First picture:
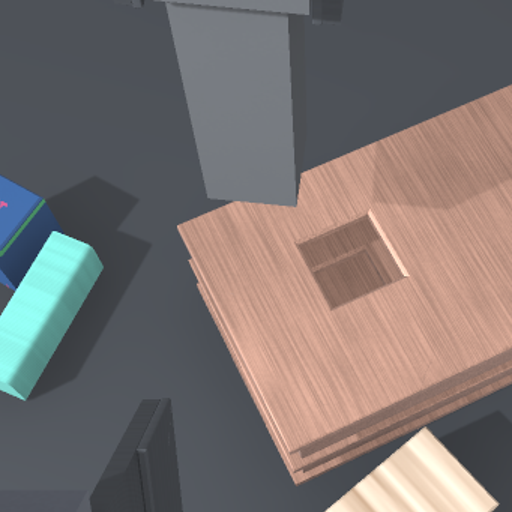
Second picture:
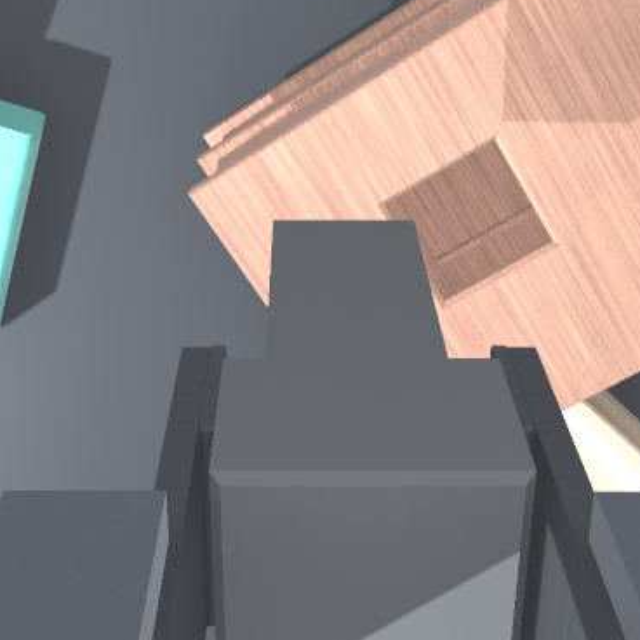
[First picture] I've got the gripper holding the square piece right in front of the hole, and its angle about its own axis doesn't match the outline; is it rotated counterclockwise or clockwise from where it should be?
It's rotated 32° clockwise from where it should be.
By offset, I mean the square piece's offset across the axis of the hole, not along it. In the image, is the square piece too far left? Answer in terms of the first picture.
Yes
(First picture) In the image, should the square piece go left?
No
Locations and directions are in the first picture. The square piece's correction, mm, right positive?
22.1 mm
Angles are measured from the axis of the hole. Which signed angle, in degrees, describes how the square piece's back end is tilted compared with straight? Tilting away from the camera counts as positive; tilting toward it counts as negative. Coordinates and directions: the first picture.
+2°
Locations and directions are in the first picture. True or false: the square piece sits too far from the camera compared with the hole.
True
